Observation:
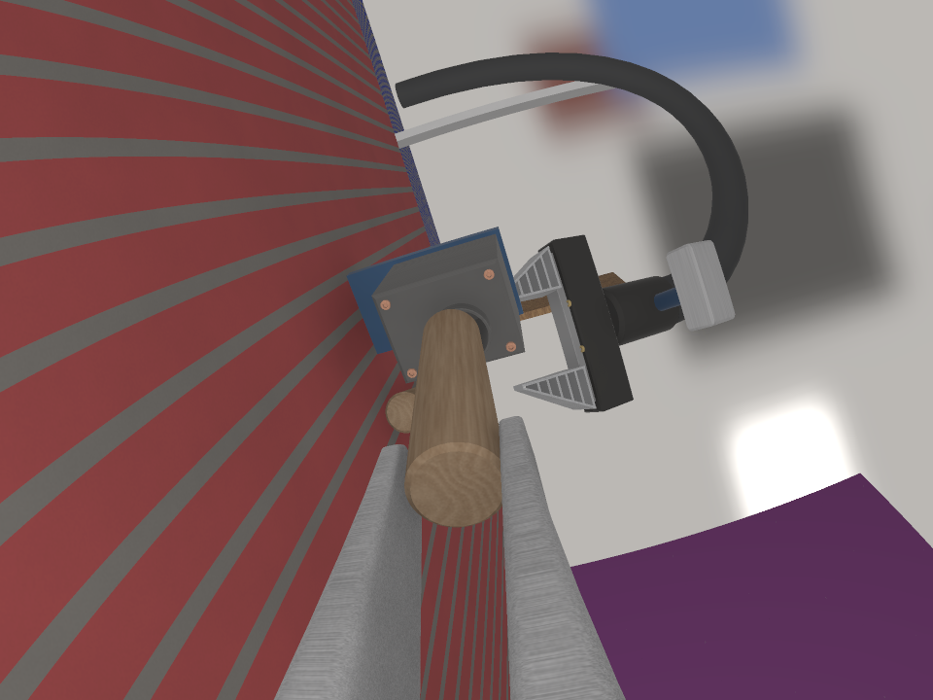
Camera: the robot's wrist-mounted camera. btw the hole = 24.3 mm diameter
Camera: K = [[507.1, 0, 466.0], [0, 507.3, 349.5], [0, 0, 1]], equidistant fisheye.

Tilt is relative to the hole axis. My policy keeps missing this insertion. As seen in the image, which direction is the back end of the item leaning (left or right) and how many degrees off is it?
Right, 4 degrees

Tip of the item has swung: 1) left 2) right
1

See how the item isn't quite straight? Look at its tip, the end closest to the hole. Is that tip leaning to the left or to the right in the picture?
Left

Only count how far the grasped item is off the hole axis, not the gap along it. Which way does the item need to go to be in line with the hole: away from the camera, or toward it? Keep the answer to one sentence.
It needs to go away from the camera.

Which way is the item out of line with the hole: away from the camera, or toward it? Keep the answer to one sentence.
It is out of line toward the camera.

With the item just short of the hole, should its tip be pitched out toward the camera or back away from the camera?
Out toward the camera

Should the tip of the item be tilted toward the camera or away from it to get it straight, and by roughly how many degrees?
Toward the camera, 4°

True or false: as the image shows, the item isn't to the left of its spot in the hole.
False

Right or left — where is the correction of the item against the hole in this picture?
Right

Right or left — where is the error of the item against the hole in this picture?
Left
